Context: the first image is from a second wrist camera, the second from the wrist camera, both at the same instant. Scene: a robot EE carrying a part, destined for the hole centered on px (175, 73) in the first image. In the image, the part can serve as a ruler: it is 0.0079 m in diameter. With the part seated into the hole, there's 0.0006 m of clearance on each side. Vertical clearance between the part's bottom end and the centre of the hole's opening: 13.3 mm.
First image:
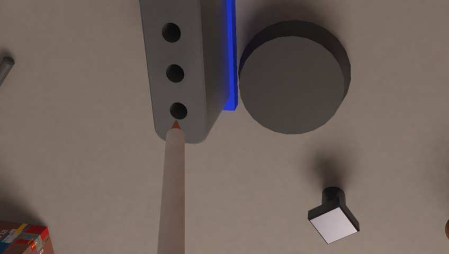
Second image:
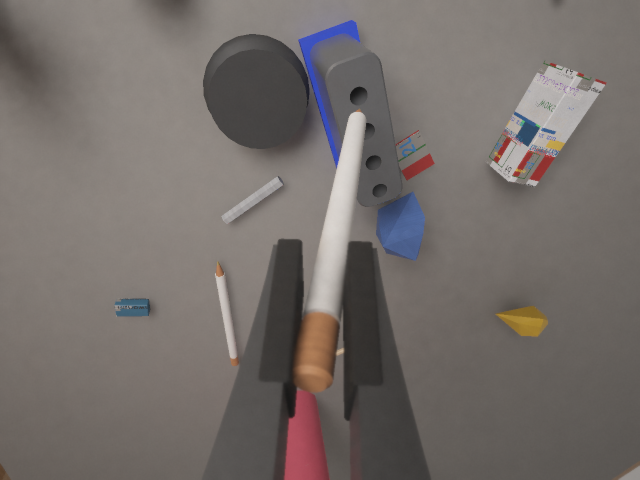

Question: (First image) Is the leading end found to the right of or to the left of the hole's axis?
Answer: Right

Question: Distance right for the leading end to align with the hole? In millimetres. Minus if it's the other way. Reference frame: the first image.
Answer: -4.2

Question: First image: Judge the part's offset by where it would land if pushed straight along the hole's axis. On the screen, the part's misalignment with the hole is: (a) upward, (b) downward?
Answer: (b) downward

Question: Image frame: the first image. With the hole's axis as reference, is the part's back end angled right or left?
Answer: Right

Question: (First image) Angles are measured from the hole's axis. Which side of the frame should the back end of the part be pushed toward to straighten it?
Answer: Left

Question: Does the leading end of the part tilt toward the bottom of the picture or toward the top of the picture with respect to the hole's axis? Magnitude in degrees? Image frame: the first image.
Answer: Up, 3°

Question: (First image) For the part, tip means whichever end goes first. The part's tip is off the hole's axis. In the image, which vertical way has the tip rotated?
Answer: Up

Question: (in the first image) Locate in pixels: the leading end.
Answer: (176, 120)

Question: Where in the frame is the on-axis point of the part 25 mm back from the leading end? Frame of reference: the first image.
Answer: (175, 149)

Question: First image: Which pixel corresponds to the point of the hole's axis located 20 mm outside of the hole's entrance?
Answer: (159, 88)

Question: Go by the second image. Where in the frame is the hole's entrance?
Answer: (366, 131)

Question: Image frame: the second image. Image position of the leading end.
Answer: (359, 109)

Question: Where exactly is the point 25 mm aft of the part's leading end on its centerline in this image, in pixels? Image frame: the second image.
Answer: (355, 130)

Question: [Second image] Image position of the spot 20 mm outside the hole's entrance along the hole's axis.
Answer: (377, 147)

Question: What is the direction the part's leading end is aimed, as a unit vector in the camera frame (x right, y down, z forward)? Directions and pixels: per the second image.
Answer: [0.14, -0.62, 0.77]

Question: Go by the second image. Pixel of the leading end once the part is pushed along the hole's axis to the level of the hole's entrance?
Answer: (352, 100)

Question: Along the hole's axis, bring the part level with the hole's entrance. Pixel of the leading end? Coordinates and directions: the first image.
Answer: (185, 109)

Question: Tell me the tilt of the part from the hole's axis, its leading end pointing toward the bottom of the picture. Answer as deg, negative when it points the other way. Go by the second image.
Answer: -1

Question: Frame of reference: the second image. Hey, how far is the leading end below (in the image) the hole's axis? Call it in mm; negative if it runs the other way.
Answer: -16.3

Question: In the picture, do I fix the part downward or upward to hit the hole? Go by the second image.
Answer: Fix it downward in the picture.
